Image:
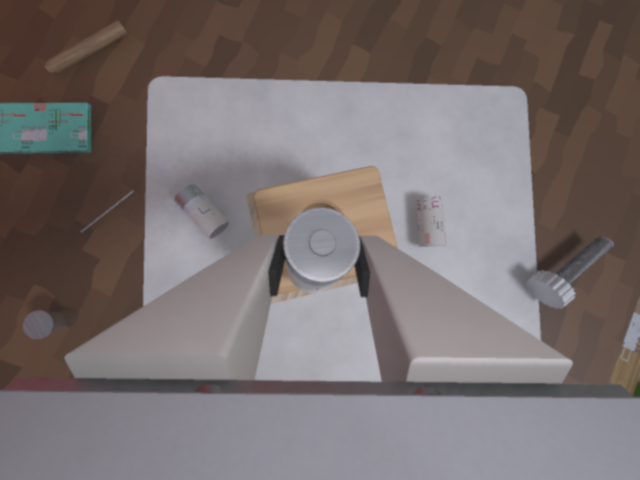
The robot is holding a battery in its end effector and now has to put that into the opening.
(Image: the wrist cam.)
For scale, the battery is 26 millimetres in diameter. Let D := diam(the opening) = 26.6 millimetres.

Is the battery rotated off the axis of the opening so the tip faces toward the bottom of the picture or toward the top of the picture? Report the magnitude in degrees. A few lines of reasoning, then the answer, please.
Tip at (312, 267)
50 mm back along its center line: (322, 243)
If it were straight, that would be at (319, 271)
The difference has a component of 28.0 px toward the top of the picture
At about 3.0 px/mm, that's 28.0 / 3.0 = 9.3 mm
Its rear end leans asin(9.3 / 50) = 11° that way, so its tip points toward the bottom of the picture
Final answer: Down, 11°

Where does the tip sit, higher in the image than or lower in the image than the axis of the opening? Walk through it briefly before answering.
Tip at (312, 267), opening at (320, 225)
Gap along the axis ≈ 12.7 mm
Pushed straight in, it lands at (311, 266)
Its miss has a component of 40.8 px toward the bottom of the picture
Scale that way ≈ 1.81 px/mm
Offset = 40.8 / 1.81 = 22.5 mm
Final answer: Lower

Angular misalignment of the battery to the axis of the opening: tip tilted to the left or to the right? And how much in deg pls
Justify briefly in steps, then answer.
Tip at (312, 267)
50 mm back along its center line: (322, 243)
If it were straight, that would be at (319, 271)
The difference has a component of 3.2 px to the right
At about 2.99 px/mm, that's 3.2 / 2.99 = 1.1 mm
Its rear end leans asin(1.1 / 50) = 1° that way, so its tip points to the left
Final answer: Left, 1°

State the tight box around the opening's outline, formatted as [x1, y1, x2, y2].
[296, 202, 343, 249]

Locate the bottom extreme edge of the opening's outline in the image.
(320, 249)

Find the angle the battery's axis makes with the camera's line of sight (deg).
10°
